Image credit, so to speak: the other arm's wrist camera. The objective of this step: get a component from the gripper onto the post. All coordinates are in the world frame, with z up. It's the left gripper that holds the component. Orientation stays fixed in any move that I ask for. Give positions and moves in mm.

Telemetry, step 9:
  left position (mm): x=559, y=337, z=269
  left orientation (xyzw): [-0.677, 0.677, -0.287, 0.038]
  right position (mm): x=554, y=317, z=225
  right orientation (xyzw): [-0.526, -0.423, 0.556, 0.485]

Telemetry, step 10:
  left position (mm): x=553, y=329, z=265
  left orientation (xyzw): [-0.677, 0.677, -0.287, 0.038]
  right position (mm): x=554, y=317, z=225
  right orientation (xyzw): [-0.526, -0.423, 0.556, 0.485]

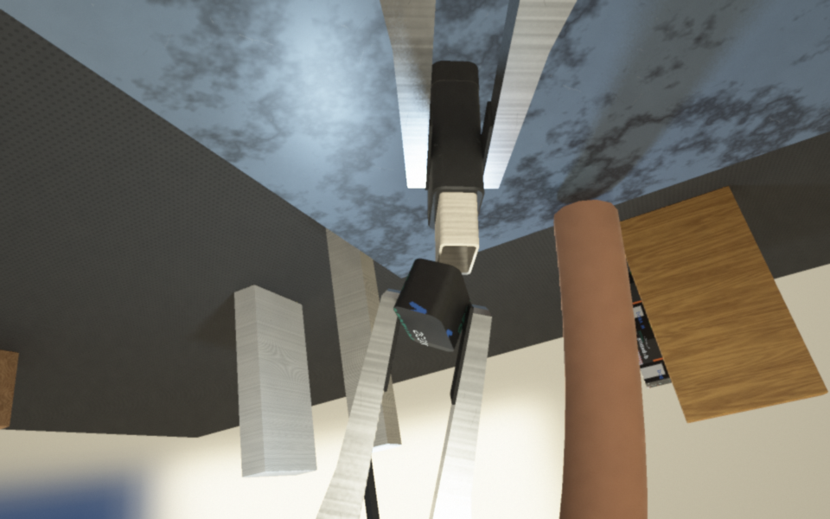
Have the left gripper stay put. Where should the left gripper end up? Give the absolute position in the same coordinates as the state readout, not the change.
x=553, y=329, z=265
